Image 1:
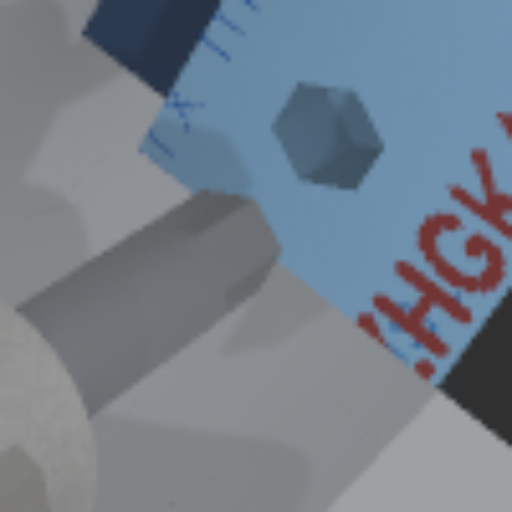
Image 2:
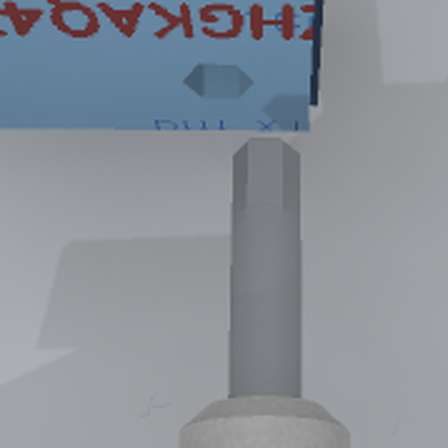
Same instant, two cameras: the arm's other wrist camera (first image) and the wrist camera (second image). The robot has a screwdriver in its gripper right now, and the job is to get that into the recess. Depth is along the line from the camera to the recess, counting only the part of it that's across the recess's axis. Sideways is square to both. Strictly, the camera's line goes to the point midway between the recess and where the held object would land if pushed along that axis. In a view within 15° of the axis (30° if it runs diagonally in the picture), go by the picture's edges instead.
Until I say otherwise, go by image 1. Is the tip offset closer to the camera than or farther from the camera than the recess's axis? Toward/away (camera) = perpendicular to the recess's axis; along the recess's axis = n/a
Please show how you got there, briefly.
Image 1: tip at (233, 237), recess at (327, 136)
Image 2: tip at (266, 151), recess at (218, 82)
Let g be the gap along the axis, d the offset away from image 1's camera, and s the offset downward in image 1
s ≈ 2.6 mm
In image 1 it looks 10.5 mm out along the axis: 0.51 g + 0.86 d - 0.01 s = 10.5
In image 2 it looks 8.4 mm out along the axis: 0.85 g + 0.14 d - 0.51 s = 8.4
Solving: g = 10.4 mm, d = 6.0 mm
Answer: farther
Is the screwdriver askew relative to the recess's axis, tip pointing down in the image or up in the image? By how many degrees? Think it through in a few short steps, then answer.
Tip at (233, 237)
20 mm back along its center line: (102, 328)
If it were straight, that would be at (101, 326)
The difference has a component of 1.7 px down in the image
At about 14.57 px/mm, that's 1.7 / 14.57 = 0.1 mm
Its back end leans asin(0.1 / 20) = 0° that way
Answer: 0°
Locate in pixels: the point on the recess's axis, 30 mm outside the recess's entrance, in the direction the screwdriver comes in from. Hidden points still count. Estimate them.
(139, 256)
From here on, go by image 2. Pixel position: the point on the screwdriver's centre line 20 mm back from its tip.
(265, 295)
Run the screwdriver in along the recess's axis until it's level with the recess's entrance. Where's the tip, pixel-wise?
(267, 81)
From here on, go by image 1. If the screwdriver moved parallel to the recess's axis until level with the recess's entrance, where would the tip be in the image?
(293, 198)
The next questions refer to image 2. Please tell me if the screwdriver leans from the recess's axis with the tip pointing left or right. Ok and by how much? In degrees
0°
